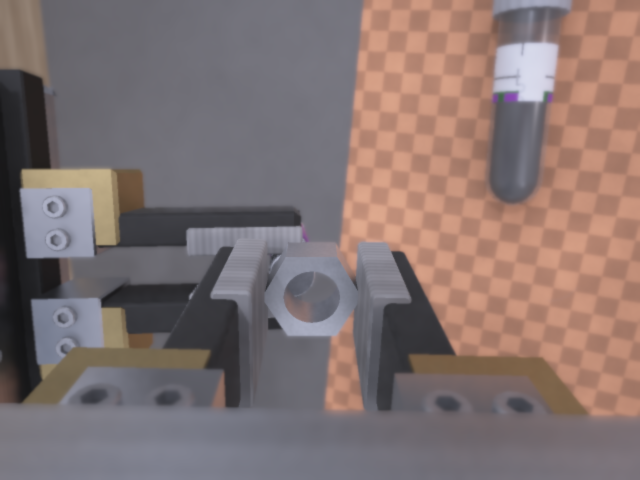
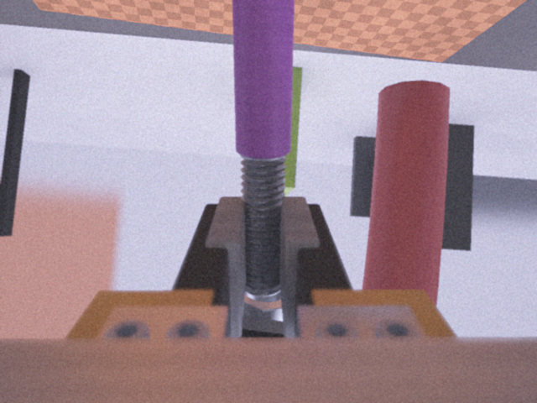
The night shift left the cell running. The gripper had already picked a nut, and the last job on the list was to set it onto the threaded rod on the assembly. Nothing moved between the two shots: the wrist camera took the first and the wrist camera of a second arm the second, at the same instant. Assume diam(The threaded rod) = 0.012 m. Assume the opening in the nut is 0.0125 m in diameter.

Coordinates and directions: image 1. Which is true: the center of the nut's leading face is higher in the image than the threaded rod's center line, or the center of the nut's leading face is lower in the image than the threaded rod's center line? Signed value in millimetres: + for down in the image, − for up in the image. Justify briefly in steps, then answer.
Leading end at [312, 279], threaded rod at [292, 274]
Gap along the axis ≈ 4.7 mm
Pushed straight on, it lands at [311, 275]
Its miss has a component of 0.6 px down in the image
Scale that way ≈ 3.89 px/mm
Offset = 0.6 / 3.89 = 0.2 mm
Answer: 0.2
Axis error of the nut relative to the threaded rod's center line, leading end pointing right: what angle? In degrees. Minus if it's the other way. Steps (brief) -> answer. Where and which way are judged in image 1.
Leading end at [312, 279]
10 mm back along its center line: [311, 297]
If it were straight, that would be at [315, 289]
The difference has a component of 3.3 px left
At about 4.5 px/mm, that's 3.3 / 4.5 = 0.7 mm
Its tail end leans asin(0.7 / 10) = 4° that way, so its leading end points right
Answer: 4
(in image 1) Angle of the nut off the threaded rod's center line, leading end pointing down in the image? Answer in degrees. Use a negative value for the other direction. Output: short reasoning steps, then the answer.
Leading end at [312, 279]
10 mm back along its center line: [311, 297]
If it were straight, that would be at [315, 289]
The difference has a component of 7.8 px down in the image
At about 4.39 px/mm, that's 7.8 / 4.39 = 1.8 mm
Its tail end leans asin(1.8 / 10) = 10° that way, so its leading end points up in the image
Answer: -10
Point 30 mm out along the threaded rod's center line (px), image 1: [296, 309]
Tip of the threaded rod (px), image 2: [263, 286]
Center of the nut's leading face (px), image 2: [262, 291]
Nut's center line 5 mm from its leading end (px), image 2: [259, 305]
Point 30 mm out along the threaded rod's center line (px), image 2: [262, 368]
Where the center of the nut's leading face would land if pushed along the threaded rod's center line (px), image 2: [262, 277]
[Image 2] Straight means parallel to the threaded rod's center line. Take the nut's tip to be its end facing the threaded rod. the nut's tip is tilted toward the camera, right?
no
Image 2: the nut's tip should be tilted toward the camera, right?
yes
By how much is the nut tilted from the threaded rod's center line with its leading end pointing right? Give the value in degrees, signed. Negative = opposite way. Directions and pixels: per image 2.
10
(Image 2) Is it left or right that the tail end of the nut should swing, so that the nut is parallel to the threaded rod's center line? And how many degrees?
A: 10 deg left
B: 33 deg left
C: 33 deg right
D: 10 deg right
D
